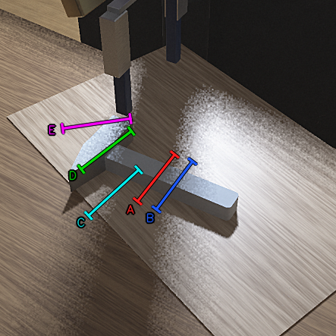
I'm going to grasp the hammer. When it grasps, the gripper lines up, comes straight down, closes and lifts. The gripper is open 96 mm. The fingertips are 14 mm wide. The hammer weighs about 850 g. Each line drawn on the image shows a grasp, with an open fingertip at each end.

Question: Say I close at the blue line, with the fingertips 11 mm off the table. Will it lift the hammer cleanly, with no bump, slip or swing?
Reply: No
